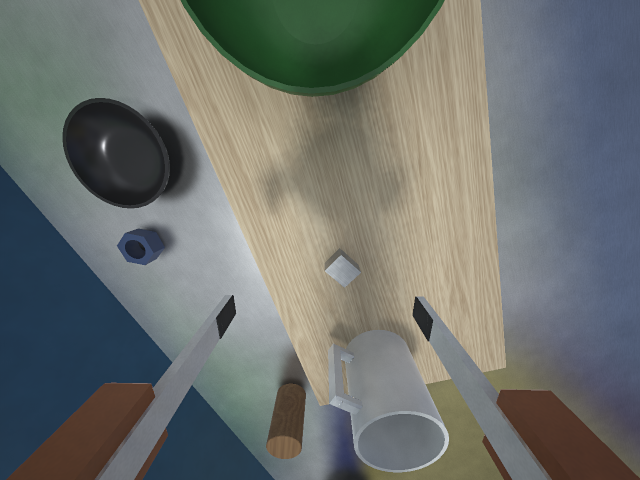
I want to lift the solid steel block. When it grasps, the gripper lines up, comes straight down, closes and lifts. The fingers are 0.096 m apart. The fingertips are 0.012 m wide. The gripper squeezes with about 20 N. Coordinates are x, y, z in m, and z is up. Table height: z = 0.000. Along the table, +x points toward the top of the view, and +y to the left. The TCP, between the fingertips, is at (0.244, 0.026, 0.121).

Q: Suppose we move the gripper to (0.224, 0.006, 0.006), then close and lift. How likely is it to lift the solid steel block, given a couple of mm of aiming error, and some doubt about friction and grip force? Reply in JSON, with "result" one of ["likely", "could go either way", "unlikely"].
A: {"result": "unlikely"}

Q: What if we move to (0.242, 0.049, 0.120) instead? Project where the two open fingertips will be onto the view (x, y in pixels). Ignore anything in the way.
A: (193, 307) and (369, 308)

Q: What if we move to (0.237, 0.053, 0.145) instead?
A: (155, 348) and (369, 351)
